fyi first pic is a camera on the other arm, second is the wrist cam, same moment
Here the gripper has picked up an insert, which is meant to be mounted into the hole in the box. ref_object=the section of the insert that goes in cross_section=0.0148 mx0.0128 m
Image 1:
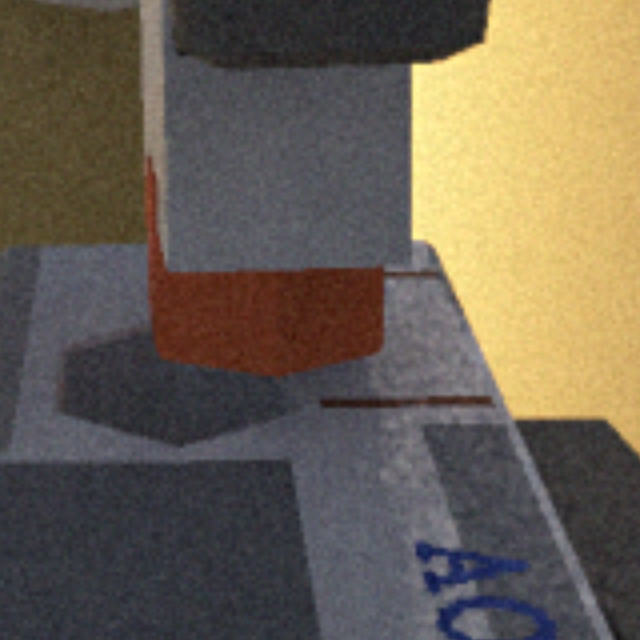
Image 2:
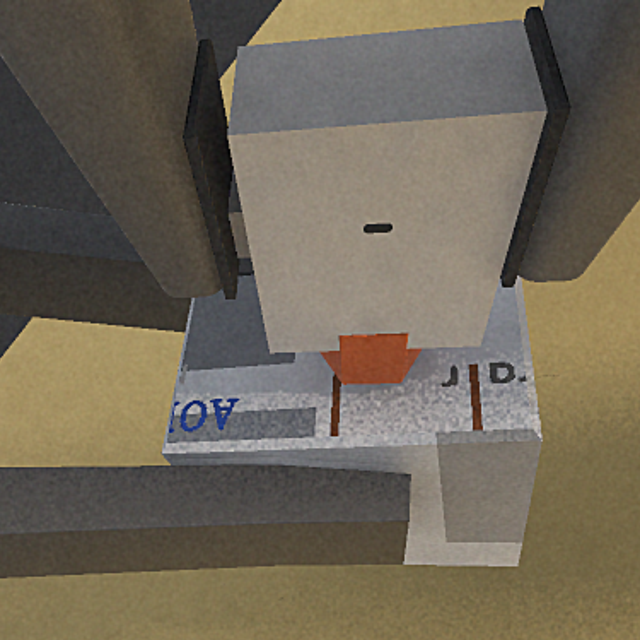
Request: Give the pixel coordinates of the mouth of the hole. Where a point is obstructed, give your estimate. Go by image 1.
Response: (176, 376)

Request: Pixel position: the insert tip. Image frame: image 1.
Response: (262, 337)

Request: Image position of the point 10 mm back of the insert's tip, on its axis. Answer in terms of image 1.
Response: (259, 169)

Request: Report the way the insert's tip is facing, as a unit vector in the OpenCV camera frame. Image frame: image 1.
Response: [0.03, 0.99, 0.13]

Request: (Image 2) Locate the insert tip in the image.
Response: (369, 344)

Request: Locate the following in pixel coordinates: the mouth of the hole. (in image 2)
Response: (364, 323)

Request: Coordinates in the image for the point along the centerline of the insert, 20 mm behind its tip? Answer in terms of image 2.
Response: (373, 231)

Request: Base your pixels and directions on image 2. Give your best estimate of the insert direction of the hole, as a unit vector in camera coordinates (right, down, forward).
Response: [0.27, 0.50, 0.82]

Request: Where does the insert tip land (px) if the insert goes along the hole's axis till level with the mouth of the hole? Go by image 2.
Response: (371, 353)

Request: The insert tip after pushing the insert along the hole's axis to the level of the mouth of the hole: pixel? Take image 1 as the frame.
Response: (262, 366)

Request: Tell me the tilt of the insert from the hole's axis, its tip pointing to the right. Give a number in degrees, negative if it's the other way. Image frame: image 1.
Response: 0

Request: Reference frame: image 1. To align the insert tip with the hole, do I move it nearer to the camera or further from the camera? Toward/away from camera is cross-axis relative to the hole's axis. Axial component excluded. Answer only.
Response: nearer

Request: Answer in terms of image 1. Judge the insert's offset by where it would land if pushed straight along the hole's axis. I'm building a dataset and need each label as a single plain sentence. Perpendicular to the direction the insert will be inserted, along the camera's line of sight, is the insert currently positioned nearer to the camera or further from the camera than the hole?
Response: It is positioned further from the camera.

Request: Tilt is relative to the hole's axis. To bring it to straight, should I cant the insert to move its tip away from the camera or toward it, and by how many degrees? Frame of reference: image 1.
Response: Tip away from the camera, 9°

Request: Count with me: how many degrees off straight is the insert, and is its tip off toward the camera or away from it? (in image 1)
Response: 9 degrees, toward the camera.

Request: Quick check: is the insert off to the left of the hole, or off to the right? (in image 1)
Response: It's off to the right.

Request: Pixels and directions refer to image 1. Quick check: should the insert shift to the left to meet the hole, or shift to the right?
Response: It should shift to the left.
